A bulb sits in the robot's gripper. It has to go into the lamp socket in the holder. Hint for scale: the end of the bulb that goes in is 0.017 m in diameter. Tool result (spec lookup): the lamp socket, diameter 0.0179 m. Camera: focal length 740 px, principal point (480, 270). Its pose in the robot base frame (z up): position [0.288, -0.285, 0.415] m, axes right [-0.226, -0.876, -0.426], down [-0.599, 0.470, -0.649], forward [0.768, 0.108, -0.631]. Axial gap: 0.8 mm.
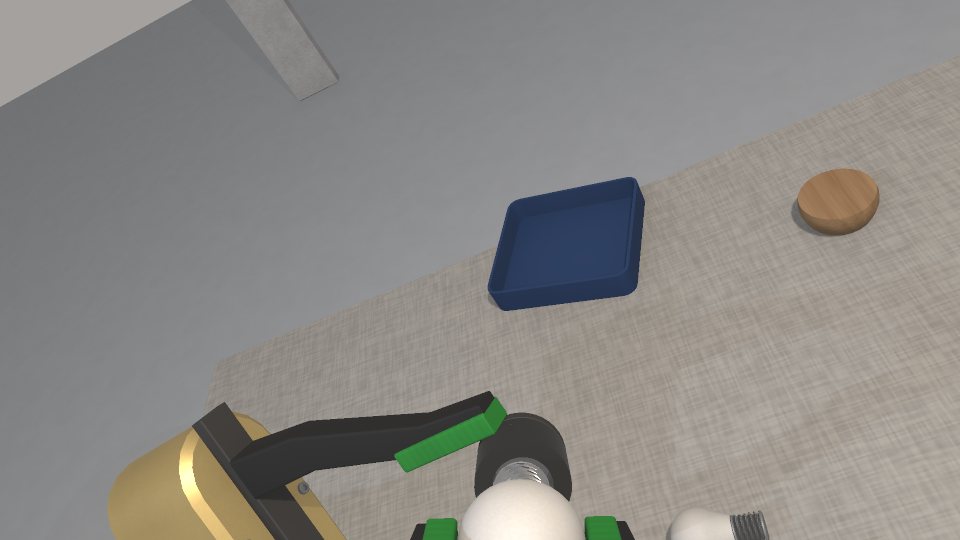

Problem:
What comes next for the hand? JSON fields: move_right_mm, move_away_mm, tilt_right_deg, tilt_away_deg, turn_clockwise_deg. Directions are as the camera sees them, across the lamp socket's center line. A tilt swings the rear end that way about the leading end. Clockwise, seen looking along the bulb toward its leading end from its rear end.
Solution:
{"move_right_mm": 0.4, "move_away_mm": 0.0, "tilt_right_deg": 1, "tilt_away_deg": 3, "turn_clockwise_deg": 0}
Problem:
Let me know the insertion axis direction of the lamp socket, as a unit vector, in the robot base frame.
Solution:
[0.84, 0.00, -0.54]
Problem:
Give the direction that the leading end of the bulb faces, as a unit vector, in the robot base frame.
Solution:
[0.81, 0.01, -0.59]
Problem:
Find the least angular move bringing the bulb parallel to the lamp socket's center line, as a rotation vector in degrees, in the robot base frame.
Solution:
[0, -3, -1]
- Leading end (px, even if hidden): (521, 487)
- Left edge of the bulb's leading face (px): (495, 488)
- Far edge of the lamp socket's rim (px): (524, 515)
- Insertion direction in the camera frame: [0.04, -0.15, 0.99]
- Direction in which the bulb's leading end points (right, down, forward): [0.06, -0.10, 0.99]
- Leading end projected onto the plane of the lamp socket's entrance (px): (521, 486)
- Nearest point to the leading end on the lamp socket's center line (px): (523, 487)
